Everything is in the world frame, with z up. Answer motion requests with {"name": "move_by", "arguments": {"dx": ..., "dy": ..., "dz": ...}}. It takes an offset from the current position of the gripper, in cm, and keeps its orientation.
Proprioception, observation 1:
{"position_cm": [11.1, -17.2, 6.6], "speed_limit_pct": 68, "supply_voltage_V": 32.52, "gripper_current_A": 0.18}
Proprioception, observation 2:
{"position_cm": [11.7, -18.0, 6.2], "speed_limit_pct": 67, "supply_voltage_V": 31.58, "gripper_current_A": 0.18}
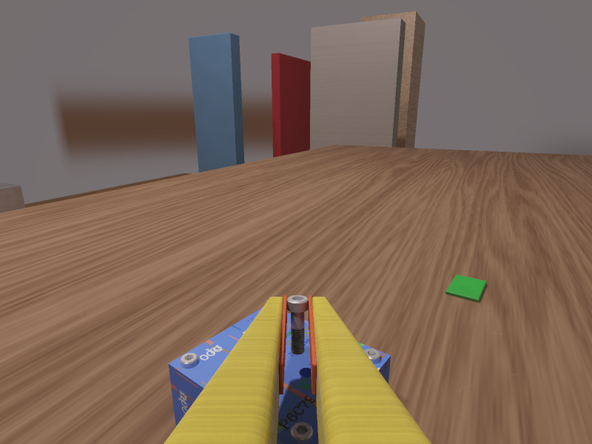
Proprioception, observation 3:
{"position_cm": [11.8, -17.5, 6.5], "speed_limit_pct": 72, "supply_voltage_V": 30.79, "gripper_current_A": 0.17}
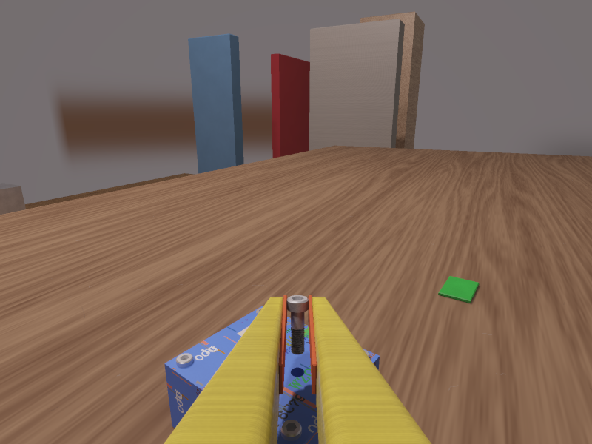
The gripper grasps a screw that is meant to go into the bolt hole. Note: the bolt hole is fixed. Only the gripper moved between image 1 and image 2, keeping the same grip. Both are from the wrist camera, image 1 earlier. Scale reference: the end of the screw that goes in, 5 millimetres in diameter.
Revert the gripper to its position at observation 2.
{"name": "move_by", "arguments": {"dx": -0.1, "dy": -0.5, "dz": -0.3}}

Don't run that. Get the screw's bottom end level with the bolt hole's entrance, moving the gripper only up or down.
{"name": "move_by", "arguments": {"dx": 0.0, "dy": 0.0, "dz": -1.2}}

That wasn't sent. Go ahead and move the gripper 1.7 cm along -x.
{"name": "move_by", "arguments": {"dx": -1.7, "dy": 0.0, "dz": 0.0}}
